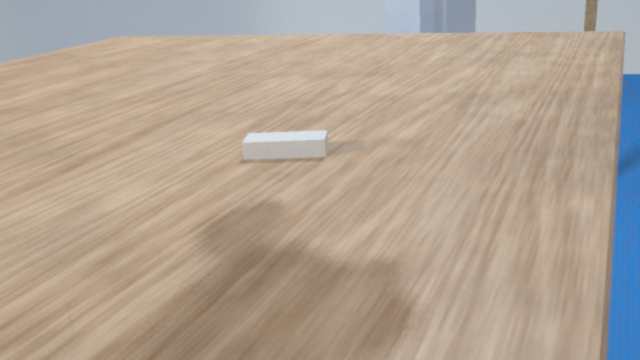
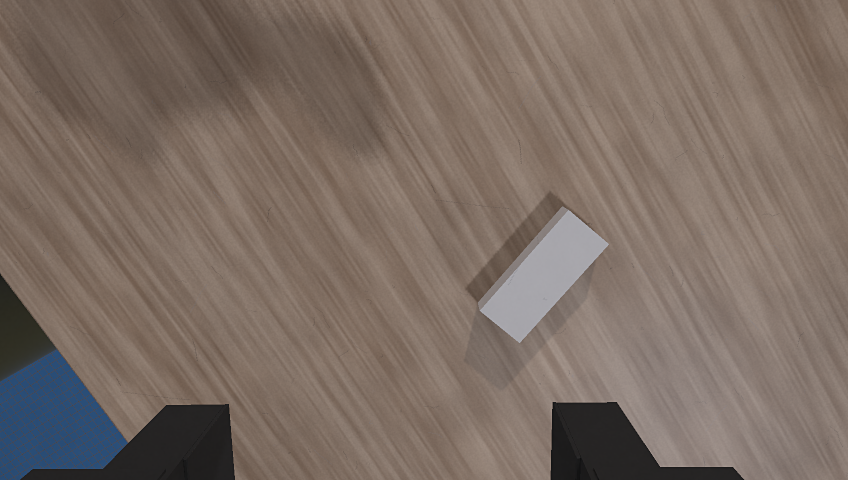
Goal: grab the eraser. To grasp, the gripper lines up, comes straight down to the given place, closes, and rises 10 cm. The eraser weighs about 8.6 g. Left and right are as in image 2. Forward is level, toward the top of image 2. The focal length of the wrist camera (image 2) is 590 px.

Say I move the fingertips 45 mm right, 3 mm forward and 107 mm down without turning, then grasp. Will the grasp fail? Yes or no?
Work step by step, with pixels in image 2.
Open fingertips: (445, 294) and (616, 292)
Their height above the table: 7 mm
Way in: clear.
The fingers overlap it by 4 mm from their tips.
Width at the pads: 38 mm
Once gripped, the pads press on it head-on.
Weight: about 8.6 g
Center of mass: (541, 274), 9 mm horizontally from the middle of where it's gripped
The pads can hold that.
Answer: No
